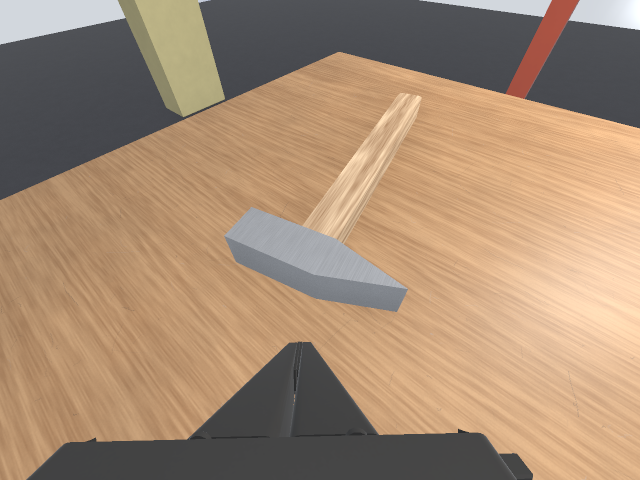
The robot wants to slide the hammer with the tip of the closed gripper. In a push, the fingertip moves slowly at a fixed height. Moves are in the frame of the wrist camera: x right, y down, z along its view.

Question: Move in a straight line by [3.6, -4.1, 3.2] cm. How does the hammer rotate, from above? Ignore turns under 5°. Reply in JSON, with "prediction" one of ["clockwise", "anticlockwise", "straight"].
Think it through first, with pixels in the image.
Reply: The push goes from [300, 352] to [366, 258].
In the image, it goes mostly up.
The center of mass is at [312, 241]. Projected to the push's height, it's at [311, 232].
The push's line passes right of the center of mass.
Pushing up, right of the center of mass, turns it counterclockwise.
Answer: {"prediction": "anticlockwise"}
